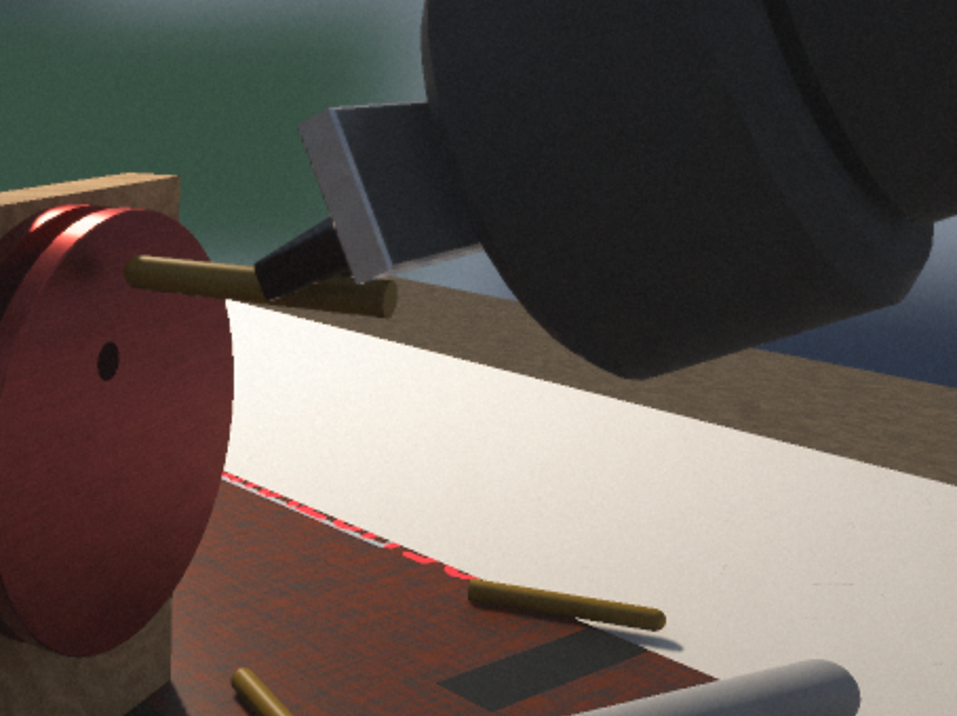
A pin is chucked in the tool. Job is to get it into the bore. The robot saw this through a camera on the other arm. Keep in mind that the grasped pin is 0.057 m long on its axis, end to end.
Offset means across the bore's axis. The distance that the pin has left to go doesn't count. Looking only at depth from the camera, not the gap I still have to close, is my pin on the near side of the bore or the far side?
It's on the near side.

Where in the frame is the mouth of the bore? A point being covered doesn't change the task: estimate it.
(108, 361)

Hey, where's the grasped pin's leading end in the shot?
(126, 271)

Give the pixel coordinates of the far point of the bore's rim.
(118, 362)

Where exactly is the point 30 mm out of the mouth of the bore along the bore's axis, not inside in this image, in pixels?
(236, 381)

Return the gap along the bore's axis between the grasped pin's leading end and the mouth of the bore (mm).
3.5

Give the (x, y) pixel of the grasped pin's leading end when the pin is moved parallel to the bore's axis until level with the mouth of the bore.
(111, 269)

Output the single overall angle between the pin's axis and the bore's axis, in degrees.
0
